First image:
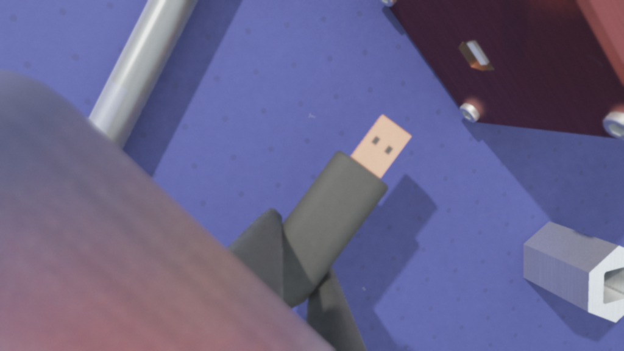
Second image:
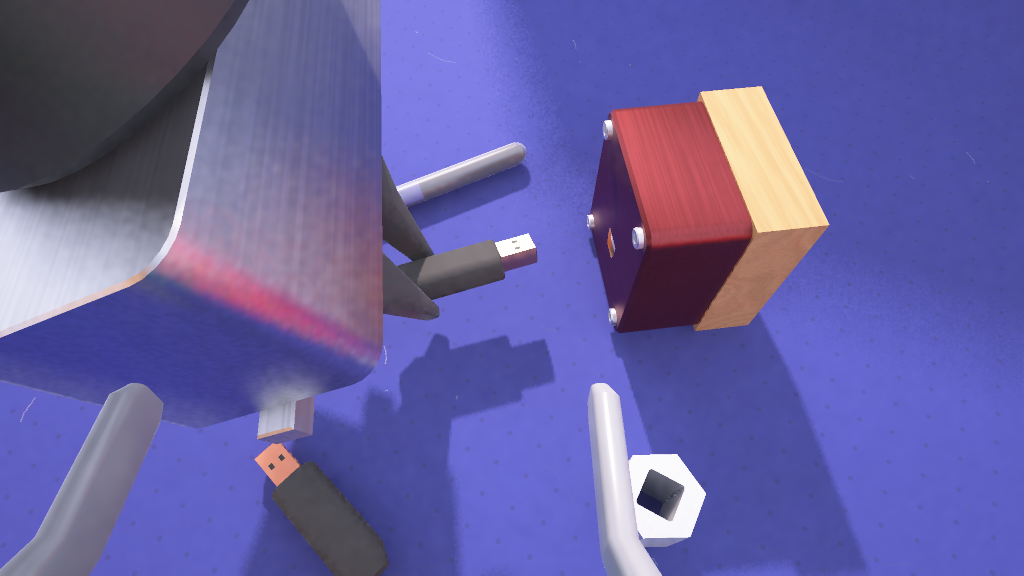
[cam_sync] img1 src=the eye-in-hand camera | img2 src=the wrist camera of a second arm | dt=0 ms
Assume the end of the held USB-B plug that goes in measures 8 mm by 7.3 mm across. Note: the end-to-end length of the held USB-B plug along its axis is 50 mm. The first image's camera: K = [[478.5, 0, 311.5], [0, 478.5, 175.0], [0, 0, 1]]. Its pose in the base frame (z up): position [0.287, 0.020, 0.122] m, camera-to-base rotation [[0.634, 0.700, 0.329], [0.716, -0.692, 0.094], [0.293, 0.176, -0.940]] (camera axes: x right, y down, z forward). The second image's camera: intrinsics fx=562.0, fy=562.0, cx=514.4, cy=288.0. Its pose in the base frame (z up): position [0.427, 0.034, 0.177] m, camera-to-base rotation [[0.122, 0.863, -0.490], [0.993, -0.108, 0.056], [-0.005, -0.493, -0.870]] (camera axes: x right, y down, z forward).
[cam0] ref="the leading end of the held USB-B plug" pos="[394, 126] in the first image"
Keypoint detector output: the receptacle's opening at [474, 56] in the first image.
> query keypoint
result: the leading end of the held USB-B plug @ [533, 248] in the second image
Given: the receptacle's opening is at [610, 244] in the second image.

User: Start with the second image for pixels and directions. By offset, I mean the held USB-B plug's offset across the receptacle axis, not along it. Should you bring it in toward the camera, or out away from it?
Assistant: In toward the camera
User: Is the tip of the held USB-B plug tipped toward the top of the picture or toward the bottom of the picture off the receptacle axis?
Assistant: Up
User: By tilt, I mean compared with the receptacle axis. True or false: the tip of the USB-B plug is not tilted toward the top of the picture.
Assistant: False
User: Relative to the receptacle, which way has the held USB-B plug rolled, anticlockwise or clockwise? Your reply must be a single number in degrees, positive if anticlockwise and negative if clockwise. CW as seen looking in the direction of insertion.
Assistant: 19
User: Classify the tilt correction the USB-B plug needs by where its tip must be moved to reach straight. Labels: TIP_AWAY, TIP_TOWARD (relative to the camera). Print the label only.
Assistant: TIP_TOWARD
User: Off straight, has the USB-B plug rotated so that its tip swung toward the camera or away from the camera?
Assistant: Away from the camera
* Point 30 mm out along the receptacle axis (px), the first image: [384, 144]
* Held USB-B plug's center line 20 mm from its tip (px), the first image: [342, 196]
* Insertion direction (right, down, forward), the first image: [0.72, -0.69, 0.09]
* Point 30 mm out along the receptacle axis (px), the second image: [520, 253]
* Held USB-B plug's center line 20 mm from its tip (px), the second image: [475, 265]
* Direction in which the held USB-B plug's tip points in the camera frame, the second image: [0.95, -0.28, 0.12]
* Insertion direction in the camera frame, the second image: [0.99, -0.11, 0.06]
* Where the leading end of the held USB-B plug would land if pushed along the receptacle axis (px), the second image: [609, 240]
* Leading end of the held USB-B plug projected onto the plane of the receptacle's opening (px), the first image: [471, 51]
